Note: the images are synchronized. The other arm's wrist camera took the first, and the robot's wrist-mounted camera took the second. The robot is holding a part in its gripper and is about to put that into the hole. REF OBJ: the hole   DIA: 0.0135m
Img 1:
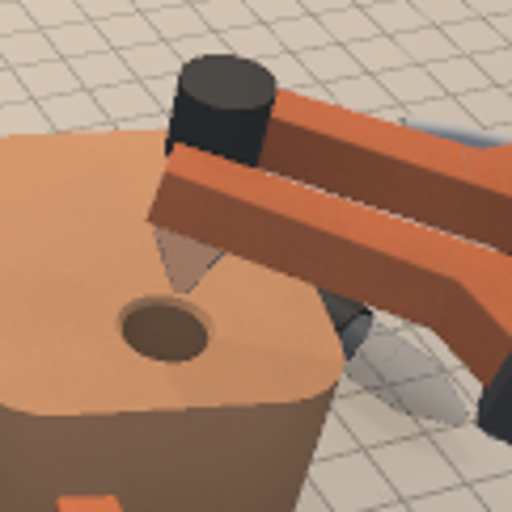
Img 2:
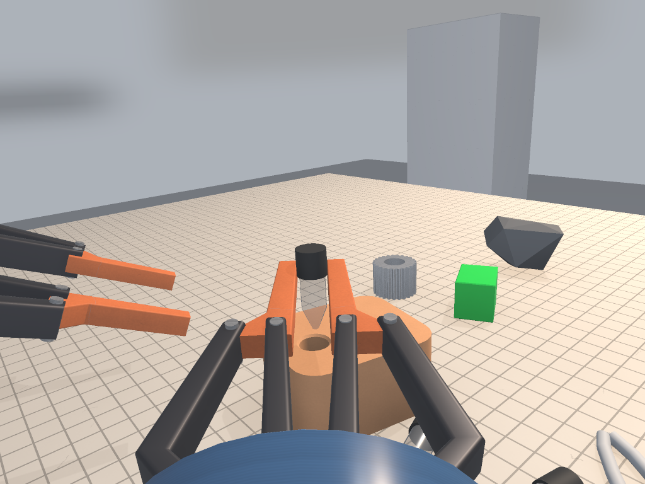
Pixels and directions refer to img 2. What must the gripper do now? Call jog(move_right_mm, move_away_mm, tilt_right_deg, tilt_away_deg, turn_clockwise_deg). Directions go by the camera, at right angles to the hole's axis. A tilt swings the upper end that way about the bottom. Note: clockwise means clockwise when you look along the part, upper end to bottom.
jog(-1.2, 0.7, 0, 0, 0)

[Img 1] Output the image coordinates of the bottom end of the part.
(180, 288)

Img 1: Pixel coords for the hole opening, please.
(166, 328)

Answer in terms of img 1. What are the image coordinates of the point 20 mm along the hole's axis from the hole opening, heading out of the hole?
(189, 227)

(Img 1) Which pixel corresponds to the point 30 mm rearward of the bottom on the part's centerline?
(217, 126)

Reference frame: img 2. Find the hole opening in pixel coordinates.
(313, 342)

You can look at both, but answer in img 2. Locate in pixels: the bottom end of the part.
(315, 327)

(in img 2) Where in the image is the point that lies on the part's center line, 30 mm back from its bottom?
(311, 264)

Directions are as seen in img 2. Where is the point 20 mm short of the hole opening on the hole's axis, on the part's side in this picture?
(311, 301)

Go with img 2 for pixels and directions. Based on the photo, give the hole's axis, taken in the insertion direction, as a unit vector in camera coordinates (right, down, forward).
[0.05, 0.95, 0.30]

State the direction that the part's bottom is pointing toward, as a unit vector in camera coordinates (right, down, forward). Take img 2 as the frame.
[0.05, 0.95, 0.30]

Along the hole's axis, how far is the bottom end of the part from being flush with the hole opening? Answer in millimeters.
7.5 mm

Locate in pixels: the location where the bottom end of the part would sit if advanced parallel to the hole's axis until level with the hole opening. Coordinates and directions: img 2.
(316, 342)

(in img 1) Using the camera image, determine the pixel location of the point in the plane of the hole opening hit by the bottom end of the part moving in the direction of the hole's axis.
(172, 324)
